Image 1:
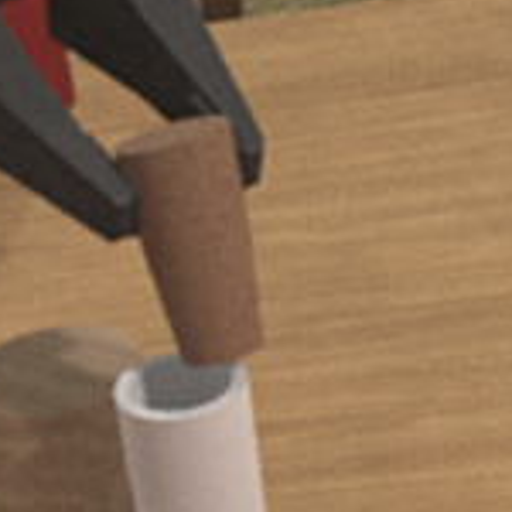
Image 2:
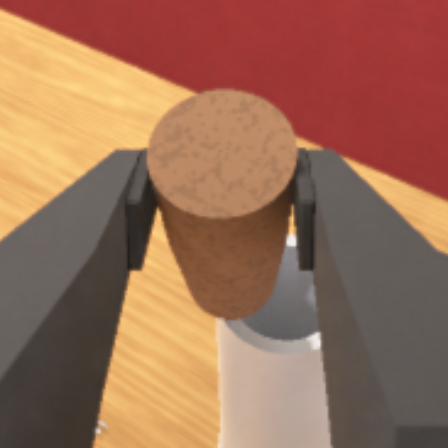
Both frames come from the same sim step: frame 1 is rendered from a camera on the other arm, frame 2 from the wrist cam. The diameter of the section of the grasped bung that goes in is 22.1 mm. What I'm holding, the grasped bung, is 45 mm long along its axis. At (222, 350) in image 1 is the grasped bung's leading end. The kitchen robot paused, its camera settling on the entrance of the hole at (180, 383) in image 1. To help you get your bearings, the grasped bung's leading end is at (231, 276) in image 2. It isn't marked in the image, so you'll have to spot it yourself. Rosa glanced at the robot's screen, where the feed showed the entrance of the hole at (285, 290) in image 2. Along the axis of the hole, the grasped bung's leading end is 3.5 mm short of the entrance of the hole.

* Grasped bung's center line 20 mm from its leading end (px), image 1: (200, 257)
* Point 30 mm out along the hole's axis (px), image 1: (159, 250)
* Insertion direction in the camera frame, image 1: [0.14, 0.75, 0.64]
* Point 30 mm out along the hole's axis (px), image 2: (289, 184)
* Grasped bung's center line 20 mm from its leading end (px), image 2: (227, 227)
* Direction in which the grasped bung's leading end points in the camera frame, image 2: [0.01, 0.67, 0.74]
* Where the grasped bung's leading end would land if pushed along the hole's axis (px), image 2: (231, 287)
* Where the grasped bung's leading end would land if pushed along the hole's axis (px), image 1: (224, 365)
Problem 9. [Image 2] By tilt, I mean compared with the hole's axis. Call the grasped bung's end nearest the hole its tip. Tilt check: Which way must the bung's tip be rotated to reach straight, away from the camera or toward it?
The tip must be rotated 13° toward the camera.
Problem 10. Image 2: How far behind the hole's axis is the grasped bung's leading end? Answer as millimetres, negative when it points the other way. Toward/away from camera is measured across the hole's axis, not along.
1
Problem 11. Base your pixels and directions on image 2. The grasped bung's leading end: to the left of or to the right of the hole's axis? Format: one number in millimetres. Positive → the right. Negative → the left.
-11
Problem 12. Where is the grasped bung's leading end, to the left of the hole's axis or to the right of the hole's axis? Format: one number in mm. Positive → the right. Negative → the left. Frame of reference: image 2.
-11
